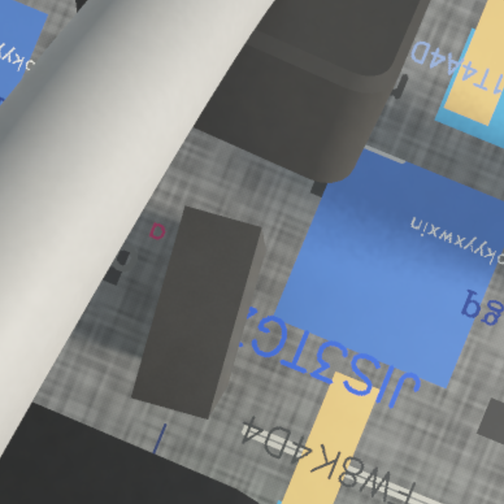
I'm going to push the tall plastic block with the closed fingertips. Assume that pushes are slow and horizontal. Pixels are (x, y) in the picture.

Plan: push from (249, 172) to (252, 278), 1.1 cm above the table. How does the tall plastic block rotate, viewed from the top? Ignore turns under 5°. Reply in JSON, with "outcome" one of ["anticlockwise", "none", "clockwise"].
{"outcome": "clockwise"}
